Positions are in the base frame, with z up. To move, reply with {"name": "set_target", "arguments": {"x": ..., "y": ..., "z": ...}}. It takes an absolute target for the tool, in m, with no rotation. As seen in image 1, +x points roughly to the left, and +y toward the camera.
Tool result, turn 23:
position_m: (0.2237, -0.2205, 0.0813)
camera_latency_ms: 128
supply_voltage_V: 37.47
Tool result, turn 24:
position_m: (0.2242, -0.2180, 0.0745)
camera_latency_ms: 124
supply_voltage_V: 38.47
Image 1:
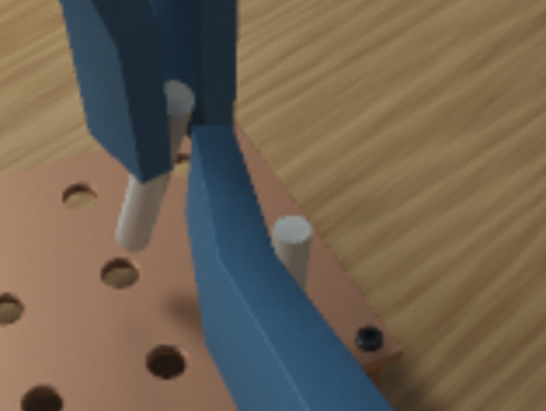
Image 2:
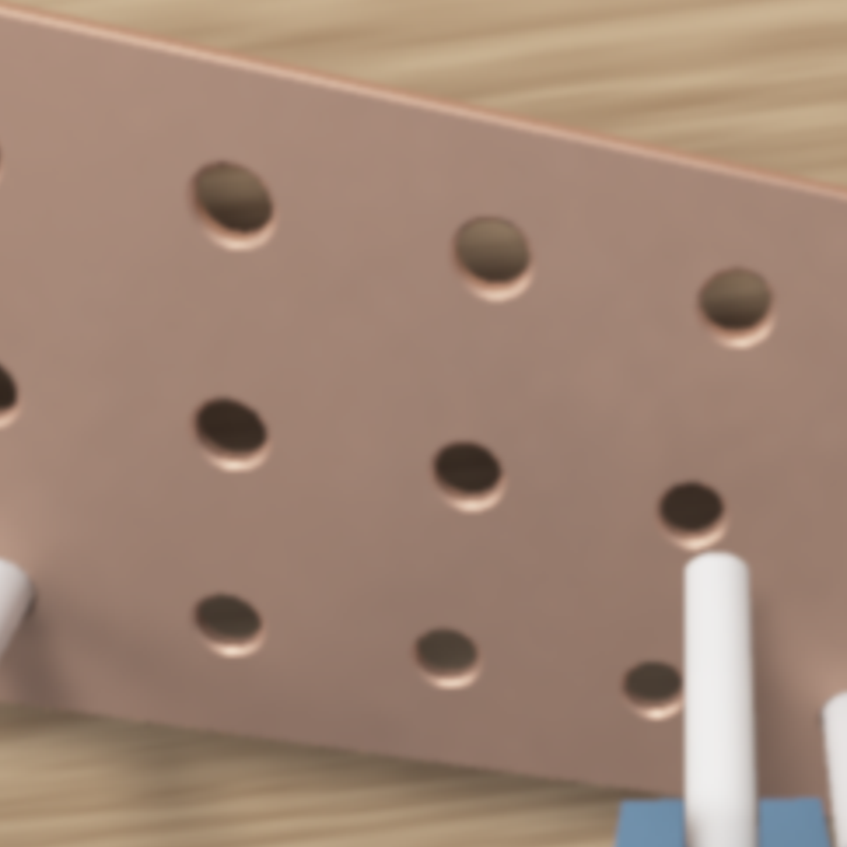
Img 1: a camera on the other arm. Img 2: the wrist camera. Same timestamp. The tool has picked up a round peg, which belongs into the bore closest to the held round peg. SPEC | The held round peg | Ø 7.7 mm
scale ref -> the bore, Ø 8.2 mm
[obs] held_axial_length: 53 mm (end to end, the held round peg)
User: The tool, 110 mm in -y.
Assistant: {"name": "set_target", "arguments": {"x": 0.2242, "y": -0.3280, "z": 0.0745}}
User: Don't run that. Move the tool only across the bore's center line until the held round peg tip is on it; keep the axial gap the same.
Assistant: {"name": "set_target", "arguments": {"x": 0.2275, "y": -0.2181, "z": 0.0745}}
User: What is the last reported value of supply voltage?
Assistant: 38.47 V
